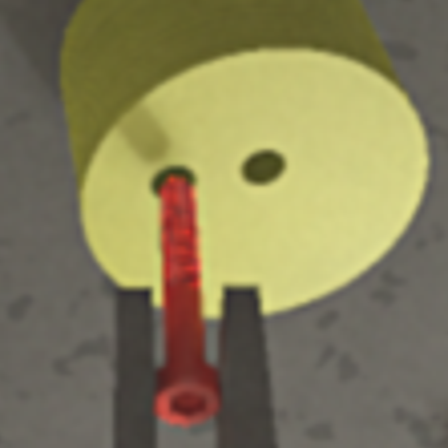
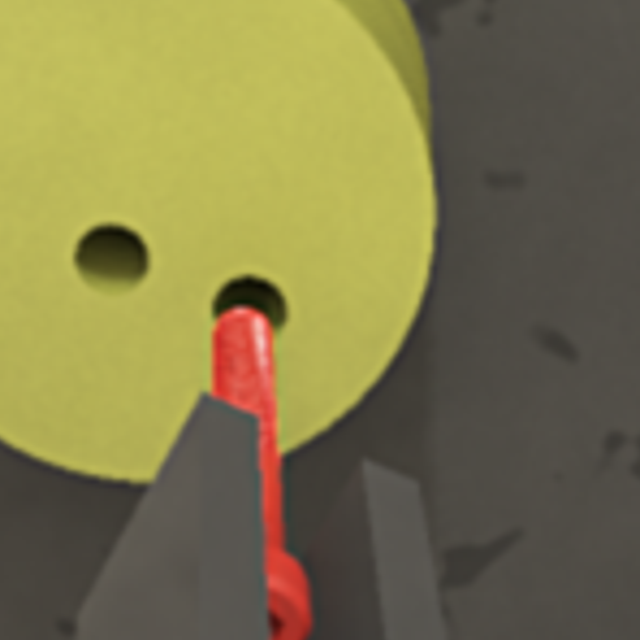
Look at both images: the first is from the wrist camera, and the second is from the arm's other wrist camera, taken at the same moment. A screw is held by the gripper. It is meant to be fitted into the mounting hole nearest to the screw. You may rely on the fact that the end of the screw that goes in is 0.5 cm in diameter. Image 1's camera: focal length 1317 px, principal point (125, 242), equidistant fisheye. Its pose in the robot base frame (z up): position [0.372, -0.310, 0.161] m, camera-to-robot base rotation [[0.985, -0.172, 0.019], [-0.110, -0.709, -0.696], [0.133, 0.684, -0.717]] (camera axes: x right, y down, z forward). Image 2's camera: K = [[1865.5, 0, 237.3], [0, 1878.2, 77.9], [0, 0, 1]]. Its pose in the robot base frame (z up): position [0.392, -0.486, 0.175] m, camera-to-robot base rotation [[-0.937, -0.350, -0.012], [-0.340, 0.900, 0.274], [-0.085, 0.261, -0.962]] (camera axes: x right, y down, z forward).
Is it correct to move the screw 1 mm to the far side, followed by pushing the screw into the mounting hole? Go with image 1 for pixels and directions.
No. Swing the screw's tail end 6.9° right and 4.6° to the far side, pivoting on its leading end. Then make that move, and push it straight in.
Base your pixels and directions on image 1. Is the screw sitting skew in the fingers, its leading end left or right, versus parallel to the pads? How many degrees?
0.0°
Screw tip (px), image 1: (177, 193)
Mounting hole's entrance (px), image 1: (173, 183)
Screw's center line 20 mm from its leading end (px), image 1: (182, 298)
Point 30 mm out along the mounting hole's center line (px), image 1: (214, 351)
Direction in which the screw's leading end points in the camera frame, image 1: [0.00, -0.65, 0.76]
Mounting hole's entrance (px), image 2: (249, 311)
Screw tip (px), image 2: (241, 336)
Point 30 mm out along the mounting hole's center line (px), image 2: (214, 482)
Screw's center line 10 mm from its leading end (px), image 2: (243, 401)
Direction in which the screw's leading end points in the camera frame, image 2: [-0.01, -0.36, 0.93]
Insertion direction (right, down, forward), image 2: [0.09, -0.26, 0.96]
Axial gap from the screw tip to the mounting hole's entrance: 3 mm
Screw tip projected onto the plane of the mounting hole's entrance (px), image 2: (244, 321)
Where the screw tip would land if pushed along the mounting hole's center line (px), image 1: (173, 177)
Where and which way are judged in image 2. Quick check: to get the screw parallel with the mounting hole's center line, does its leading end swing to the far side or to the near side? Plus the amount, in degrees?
Far side, 5.0°
